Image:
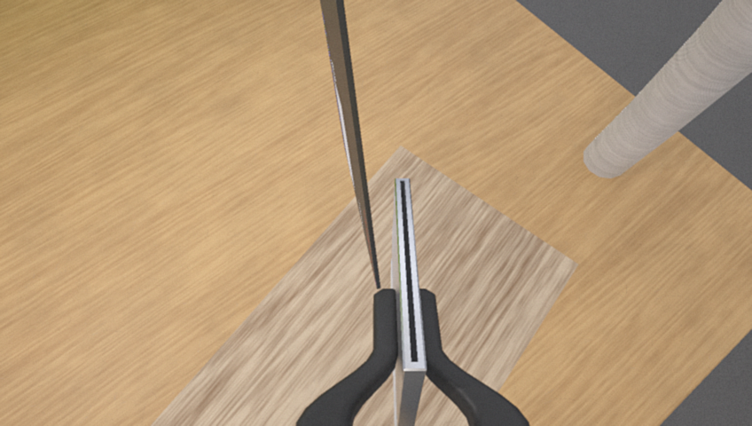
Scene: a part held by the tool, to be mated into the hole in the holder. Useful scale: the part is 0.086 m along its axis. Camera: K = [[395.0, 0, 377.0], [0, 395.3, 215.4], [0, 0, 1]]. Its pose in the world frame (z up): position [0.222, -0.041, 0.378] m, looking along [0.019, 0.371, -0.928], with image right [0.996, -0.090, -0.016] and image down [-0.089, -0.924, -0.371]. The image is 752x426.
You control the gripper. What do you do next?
Swing the part's tail end 5 degrees right, pivoting on its tip. Roll it 11 degrees clockwise, as seen from its tail end. Shift the part 12.2 mm right and 12.3 mm toward the camera. Then slide it straight in.

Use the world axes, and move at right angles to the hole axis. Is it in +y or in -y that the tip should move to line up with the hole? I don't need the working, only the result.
-y

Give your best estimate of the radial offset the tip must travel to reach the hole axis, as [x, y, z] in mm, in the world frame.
[11.0, -12.6, 4.6]

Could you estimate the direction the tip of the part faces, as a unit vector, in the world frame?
[0.03, -0.41, -0.91]

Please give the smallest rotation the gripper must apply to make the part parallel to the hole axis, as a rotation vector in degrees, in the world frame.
[2, 4, -2]
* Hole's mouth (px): (407, 253)
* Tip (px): (359, 205)
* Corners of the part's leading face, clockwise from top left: (345, 151), (348, 150), (379, 283), (375, 284)
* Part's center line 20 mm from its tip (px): (349, 140)
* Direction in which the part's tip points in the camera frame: [0.08, 0.72, 0.69]
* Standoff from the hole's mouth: 4.2 mm
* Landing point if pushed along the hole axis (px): (359, 216)
